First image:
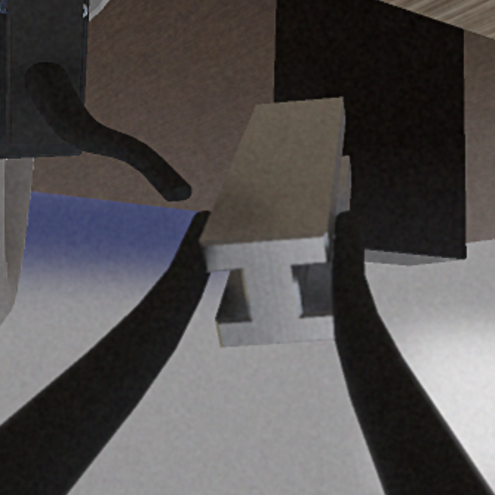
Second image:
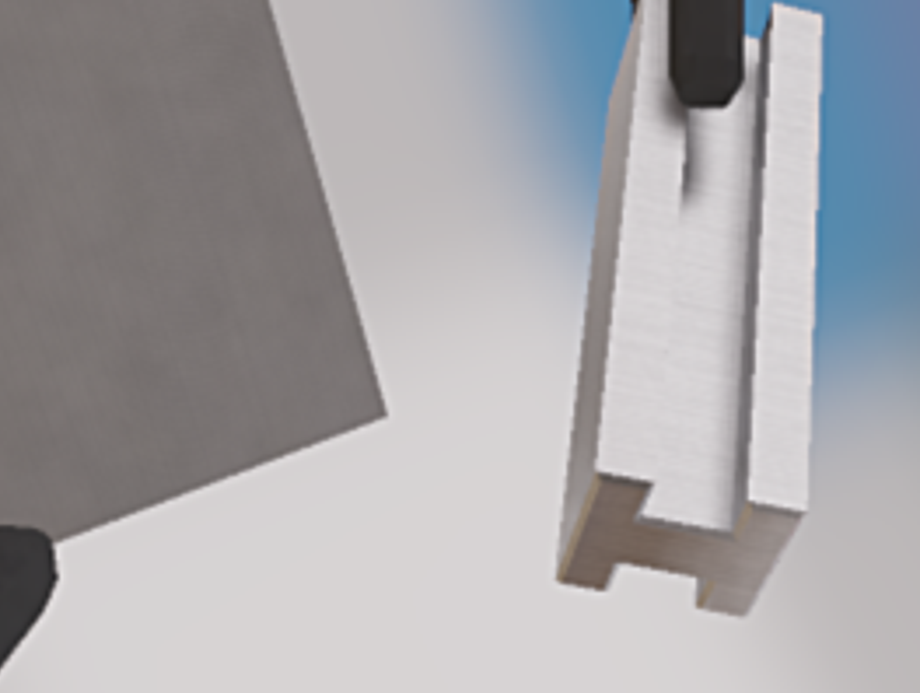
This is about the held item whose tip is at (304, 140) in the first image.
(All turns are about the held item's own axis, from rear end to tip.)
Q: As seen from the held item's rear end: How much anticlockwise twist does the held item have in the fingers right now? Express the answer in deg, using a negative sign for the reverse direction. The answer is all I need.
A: 5

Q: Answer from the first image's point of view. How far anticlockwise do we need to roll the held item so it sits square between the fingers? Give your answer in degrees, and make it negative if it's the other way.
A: -5

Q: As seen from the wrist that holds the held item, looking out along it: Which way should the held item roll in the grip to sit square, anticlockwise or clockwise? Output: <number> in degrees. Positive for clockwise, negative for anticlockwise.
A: 5
